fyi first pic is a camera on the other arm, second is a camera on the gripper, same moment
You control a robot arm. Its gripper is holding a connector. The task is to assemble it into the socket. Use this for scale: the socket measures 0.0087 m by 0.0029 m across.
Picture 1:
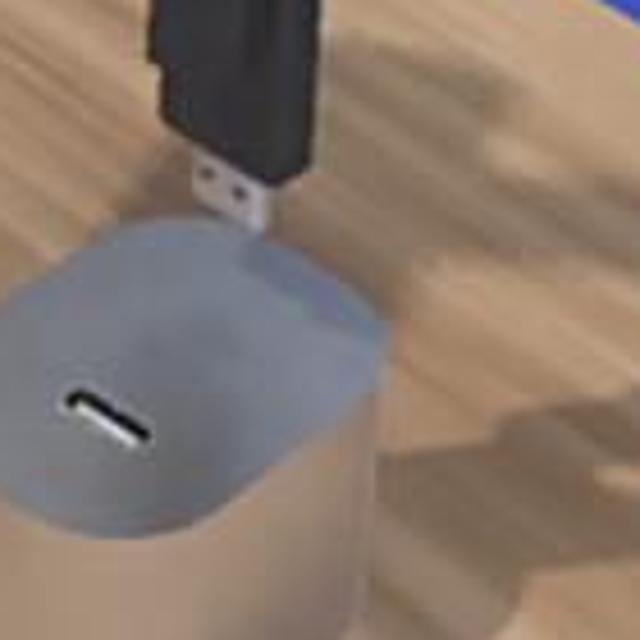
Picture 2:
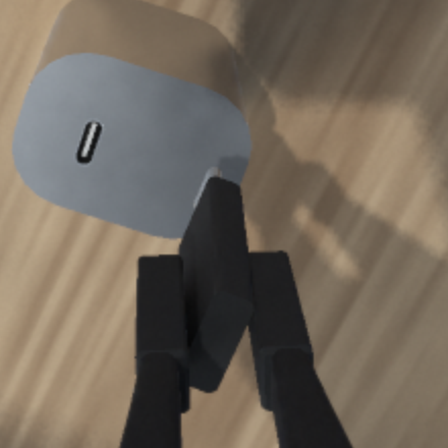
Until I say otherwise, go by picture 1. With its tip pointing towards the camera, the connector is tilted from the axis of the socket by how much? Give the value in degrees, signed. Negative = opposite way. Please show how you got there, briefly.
Tip at (231, 207)
10 mm back along its center line: (235, 115)
If it were straight, that would be at (237, 114)
The difference has a component of 1.1 px closer to the camera
At about 7.02 px/mm, that's 1.1 / 7.02 = 0.2 mm
Its tail end leans asin(0.2 / 10) = 1° that way, so its tip points farther from the camera
Answer: -1

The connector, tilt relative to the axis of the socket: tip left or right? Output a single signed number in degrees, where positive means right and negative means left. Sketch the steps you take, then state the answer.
Tip at (231, 207)
10 mm back along its center line: (235, 115)
If it were straight, that would be at (237, 114)
The difference has a component of 2.5 px left
At about 11.76 px/mm, that's 2.5 / 11.76 = 0.2 mm
Its tail end leans asin(0.2 / 10) = 1° that way, so its tip points right
Answer: 1

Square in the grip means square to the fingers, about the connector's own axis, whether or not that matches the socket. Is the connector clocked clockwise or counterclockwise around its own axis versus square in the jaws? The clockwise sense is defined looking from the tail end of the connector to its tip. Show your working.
Across its tip, its midline runs from (197, 186) to (266, 229)
Square in the fingers, that would run from (187, 196) to (276, 219)
So it's rolled about 24° clockwise
Answer: clockwise

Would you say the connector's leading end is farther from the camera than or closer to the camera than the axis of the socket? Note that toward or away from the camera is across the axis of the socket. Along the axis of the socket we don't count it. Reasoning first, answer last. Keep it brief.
Picture 1: tip at (231, 207), socket at (107, 417)
Picture 2: tip at (207, 188), socket at (88, 142)
Let g be the gap along the axis, d the offset away from picture 1's camera, and s the offset to the right in picture 1
s ≈ 9.4 mm
In picture 1 it looks 18.4 mm out along the axis: 0.74 g + 0.67 d - 0.02 s = 18.4
In picture 2 it looks 3.2 mm out along the axis: 0.55 g - 0.44 d + 0.71 s = 3.2
Solving: g = 8.4 mm, d = 18.4 mm
Answer: farther

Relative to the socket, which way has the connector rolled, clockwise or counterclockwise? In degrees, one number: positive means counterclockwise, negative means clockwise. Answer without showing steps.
-3
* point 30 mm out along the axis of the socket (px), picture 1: (121, 127)
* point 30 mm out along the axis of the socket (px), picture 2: (62, 275)
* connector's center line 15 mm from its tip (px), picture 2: (211, 255)
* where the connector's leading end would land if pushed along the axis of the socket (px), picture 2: (205, 156)
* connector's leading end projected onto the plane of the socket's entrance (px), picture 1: (225, 283)

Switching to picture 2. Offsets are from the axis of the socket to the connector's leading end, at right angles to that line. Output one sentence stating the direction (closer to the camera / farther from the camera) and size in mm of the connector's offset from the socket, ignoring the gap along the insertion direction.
The connector is 1.2 mm farther from the camera.

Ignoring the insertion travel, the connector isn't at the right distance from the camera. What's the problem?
It's too far from the camera.

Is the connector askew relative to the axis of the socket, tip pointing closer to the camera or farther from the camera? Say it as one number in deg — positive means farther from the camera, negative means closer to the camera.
1

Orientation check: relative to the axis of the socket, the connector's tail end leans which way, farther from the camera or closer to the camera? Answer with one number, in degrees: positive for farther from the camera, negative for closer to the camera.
-1
